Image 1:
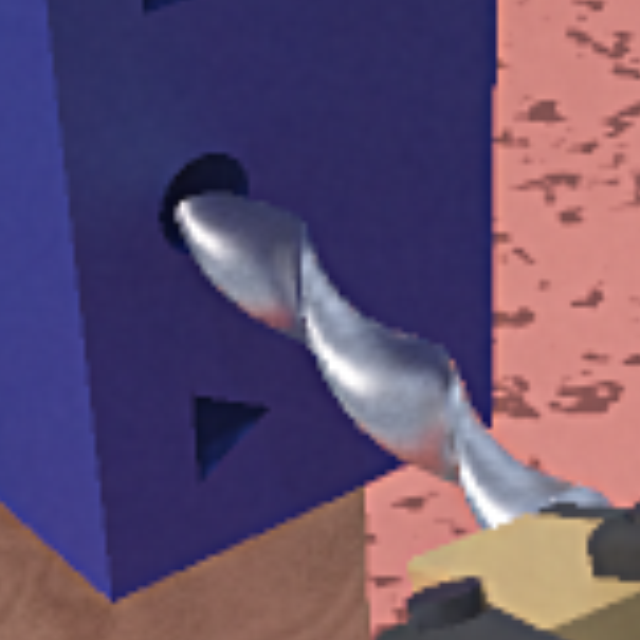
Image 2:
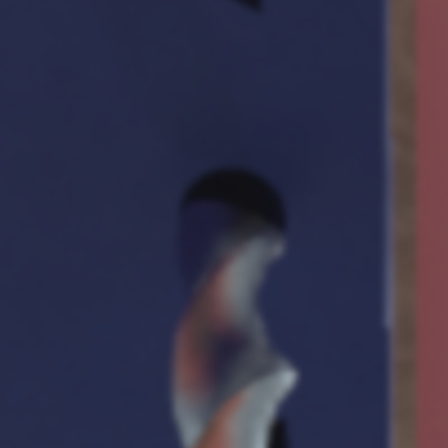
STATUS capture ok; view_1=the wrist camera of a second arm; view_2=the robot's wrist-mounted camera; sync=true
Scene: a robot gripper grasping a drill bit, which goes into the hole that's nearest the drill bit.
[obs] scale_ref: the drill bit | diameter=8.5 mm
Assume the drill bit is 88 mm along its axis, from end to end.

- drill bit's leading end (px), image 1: [218, 214]
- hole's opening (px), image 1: [204, 203]
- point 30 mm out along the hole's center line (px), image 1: [431, 366]
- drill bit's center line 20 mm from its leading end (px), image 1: [348, 336]
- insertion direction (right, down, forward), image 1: [-0.60, -0.55, 0.58]
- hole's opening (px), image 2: [232, 217]
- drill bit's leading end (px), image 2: [230, 229]
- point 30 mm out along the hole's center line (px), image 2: [195, 419]
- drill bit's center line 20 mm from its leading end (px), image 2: [233, 349]
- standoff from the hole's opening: 0.0021 m
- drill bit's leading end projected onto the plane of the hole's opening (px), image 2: [232, 217]
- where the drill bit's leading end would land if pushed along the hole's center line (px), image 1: [204, 204]

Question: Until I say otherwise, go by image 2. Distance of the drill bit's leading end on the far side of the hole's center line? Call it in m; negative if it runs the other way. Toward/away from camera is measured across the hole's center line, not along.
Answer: 0.0000

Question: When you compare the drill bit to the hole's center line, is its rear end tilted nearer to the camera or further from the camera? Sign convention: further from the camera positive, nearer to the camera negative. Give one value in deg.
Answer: -3

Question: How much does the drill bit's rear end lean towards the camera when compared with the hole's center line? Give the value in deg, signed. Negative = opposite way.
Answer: 3

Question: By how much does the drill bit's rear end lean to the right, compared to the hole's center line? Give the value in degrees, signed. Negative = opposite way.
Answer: 5

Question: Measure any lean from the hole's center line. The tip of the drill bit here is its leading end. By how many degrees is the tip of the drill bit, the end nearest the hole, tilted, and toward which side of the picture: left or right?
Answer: 5° to the left
